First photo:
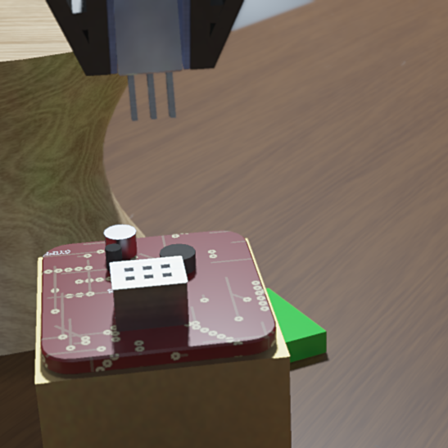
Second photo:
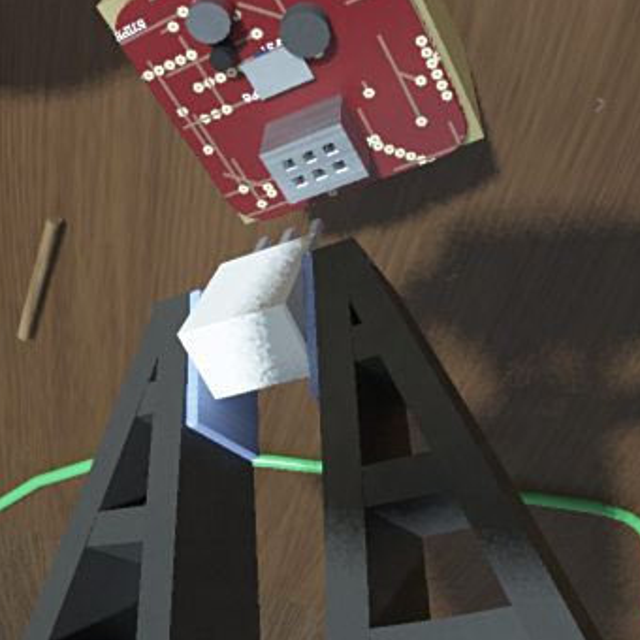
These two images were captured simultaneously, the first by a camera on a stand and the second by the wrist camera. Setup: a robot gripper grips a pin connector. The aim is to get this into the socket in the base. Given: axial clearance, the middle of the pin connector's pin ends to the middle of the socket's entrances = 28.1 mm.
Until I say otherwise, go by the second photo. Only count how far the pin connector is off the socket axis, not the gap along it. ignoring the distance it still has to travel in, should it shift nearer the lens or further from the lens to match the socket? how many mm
further from the lens, 8.1 mm
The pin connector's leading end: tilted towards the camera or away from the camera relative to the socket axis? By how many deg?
13 degrees away
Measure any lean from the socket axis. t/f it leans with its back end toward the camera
true
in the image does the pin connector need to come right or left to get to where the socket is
right
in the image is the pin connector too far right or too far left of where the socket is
too far left
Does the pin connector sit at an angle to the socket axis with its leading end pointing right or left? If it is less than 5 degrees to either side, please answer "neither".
right
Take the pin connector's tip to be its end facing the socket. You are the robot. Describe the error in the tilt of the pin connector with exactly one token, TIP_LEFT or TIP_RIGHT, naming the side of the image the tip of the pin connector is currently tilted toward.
TIP_RIGHT
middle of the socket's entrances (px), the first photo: (147, 272)
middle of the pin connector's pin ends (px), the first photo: (153, 118)
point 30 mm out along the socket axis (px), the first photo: (137, 124)
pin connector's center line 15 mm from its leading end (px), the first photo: (146, 35)
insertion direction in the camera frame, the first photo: [0.02, 0.89, 0.46]
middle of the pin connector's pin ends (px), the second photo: (298, 244)
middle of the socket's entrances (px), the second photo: (314, 165)
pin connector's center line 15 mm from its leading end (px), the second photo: (268, 310)
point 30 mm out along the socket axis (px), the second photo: (299, 304)
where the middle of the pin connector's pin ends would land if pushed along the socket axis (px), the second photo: (312, 120)
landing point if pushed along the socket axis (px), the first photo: (162, 252)
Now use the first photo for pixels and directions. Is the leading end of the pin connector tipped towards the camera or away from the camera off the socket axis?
towards
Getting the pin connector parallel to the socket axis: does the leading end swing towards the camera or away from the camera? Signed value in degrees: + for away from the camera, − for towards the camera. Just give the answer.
15
